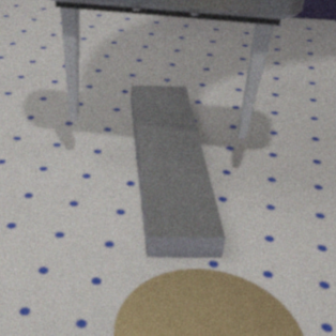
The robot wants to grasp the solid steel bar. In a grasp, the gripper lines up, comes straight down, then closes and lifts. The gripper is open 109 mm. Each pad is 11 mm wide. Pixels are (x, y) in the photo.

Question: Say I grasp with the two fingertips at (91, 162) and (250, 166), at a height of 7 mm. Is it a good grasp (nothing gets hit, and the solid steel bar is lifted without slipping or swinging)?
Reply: Yes.
